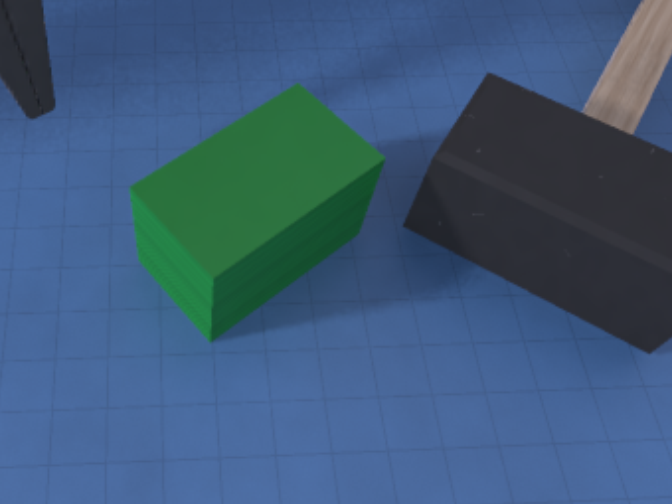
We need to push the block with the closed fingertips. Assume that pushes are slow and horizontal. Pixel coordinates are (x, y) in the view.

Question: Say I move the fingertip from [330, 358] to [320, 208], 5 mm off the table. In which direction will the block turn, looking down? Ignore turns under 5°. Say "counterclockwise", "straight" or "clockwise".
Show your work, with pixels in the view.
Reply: In the view, it goes mostly up.
The center of mass is at [254, 212]. Projected to the push's height, it's at [250, 240].
The push's line passes right of the center of mass.
Pushing up, right of the center of mass, turns it counterclockwise.
Answer: counterclockwise
